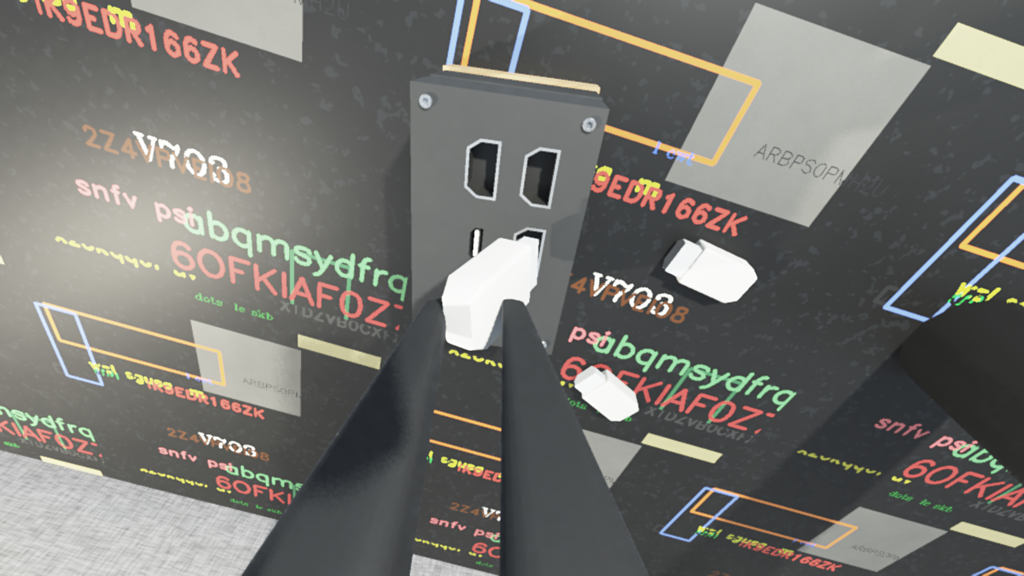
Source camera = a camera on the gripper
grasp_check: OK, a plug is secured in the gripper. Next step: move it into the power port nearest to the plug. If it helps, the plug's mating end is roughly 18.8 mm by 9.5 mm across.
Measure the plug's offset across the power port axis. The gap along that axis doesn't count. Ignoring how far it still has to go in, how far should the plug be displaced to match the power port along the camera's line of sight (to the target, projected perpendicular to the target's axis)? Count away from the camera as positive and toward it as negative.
+1.5 mm

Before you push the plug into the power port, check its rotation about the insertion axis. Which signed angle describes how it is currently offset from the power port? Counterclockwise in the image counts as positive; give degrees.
+7°

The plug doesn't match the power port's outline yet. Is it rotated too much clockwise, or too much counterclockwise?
It's rotated too much counterclockwise.

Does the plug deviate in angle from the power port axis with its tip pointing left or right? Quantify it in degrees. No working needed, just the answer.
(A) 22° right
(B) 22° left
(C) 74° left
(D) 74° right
A

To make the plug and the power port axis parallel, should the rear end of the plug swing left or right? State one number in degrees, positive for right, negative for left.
+22
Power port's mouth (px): (526, 252)
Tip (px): (526, 259)
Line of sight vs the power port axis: 26°
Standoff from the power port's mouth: 9.2 mm
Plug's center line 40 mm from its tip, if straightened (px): (518, 321)
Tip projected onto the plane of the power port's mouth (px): (527, 249)
